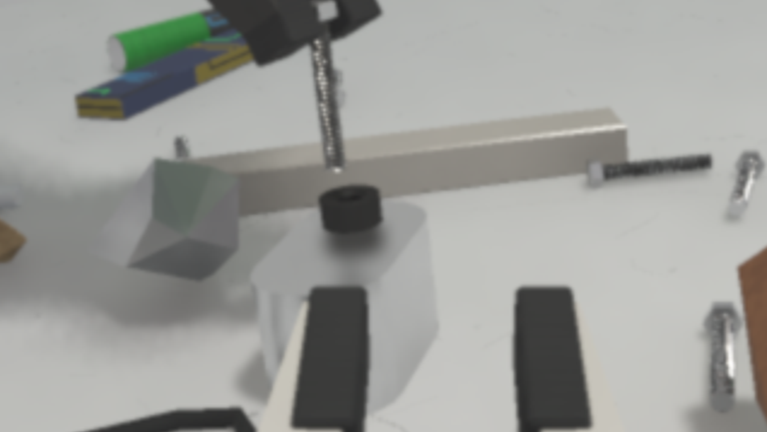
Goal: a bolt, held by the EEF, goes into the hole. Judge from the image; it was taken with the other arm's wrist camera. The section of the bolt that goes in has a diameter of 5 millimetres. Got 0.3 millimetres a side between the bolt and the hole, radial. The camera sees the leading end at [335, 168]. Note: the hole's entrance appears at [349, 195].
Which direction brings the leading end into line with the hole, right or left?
right

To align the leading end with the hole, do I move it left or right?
right

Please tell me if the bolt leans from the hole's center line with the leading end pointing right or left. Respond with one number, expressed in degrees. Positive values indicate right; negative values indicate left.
0

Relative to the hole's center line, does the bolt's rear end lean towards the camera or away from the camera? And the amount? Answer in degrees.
away, 2°
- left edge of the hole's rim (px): [336, 197]
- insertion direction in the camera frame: [0.09, 0.93, 0.36]
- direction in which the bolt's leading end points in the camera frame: [0.10, 0.94, 0.33]
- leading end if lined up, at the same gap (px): [345, 168]
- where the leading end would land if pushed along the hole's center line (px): [339, 195]
